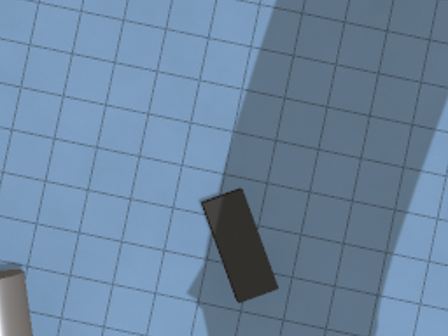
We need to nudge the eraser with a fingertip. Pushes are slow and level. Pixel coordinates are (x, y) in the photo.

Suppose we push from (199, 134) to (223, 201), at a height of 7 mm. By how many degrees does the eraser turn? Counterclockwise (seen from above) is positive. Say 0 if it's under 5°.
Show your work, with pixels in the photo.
In the photo, it goes mostly down.
The center of mass is at (239, 245).
The push's line passes through the center of mass.
Pushing down, through the center of mass, slides it with almost no turn.
Answer: 0
